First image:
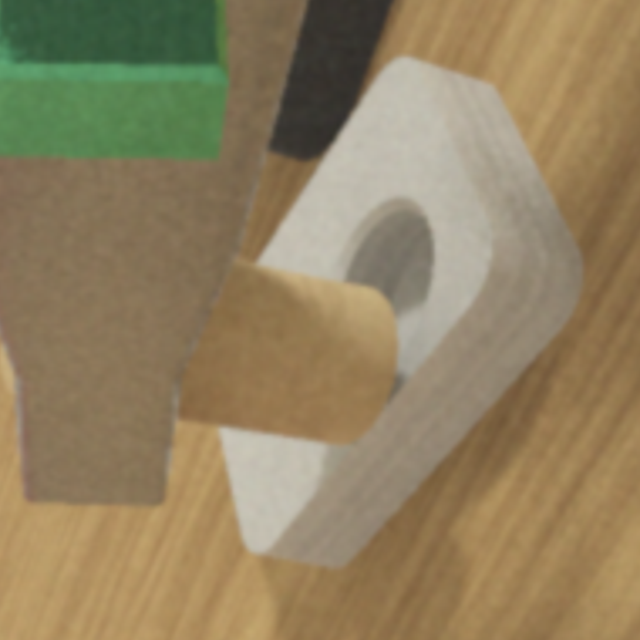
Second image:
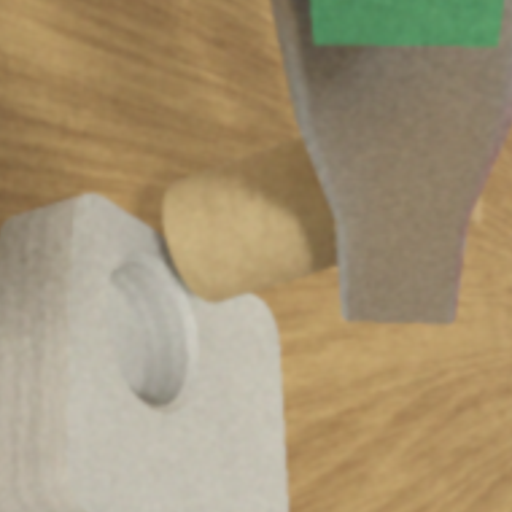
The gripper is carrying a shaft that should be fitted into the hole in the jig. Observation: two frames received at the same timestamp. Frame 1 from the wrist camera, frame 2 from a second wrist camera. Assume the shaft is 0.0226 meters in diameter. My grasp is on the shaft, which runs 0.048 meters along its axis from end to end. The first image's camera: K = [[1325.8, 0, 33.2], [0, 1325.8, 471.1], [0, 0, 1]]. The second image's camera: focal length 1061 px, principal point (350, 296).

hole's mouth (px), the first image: (375, 289)
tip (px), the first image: (349, 366)
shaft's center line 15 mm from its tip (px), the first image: (256, 349)
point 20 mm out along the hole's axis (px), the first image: (258, 258)
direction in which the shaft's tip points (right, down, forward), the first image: [0.93, 0.13, 0.35]
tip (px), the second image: (197, 241)
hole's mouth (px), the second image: (155, 331)
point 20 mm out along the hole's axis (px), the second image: (259, 306)
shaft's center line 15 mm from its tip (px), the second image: (273, 216)
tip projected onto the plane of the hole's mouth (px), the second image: (163, 251)
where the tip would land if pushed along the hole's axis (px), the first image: (392, 377)
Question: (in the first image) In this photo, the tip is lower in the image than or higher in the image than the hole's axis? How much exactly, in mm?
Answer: 11.6 mm lower
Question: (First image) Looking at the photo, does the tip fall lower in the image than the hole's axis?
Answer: yes
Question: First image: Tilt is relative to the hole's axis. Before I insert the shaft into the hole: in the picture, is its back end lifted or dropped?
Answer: Dropped
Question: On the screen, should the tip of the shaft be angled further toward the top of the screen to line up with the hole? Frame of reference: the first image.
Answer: No
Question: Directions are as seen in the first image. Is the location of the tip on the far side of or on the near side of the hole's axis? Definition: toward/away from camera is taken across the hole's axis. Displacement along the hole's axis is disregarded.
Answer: near side
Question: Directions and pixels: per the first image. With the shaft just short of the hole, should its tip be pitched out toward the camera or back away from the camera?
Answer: Out toward the camera
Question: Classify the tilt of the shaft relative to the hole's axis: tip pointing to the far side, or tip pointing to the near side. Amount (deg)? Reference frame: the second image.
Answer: 2° to the near side
